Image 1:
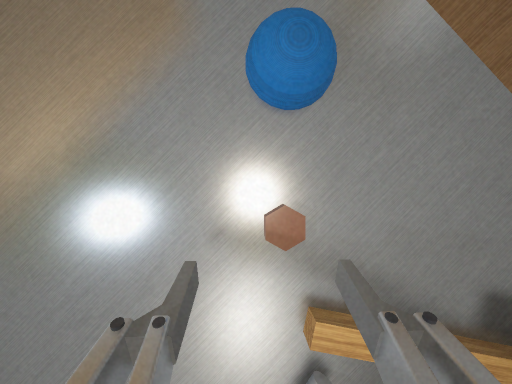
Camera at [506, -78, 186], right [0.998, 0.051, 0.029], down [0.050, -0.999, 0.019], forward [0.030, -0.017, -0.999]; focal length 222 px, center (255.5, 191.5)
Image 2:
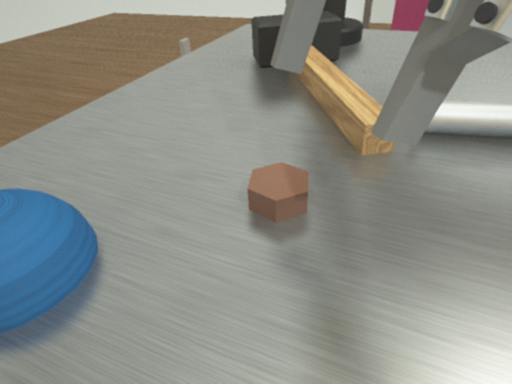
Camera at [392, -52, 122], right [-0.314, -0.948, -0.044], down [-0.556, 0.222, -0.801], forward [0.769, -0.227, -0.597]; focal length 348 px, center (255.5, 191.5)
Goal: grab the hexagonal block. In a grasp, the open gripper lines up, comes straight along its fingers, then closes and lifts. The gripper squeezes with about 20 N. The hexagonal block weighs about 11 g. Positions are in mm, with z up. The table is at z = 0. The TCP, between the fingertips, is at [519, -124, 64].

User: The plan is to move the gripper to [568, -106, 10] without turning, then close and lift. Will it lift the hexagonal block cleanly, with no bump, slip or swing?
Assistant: No

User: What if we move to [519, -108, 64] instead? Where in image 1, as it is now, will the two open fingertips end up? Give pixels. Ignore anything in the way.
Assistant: [199, 245] and [338, 244]

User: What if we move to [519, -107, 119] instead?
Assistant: [157, 287] and [409, 283]

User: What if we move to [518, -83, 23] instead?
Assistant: [212, 195] and [317, 195]

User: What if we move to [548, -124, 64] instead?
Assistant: [251, 275] and [388, 273]
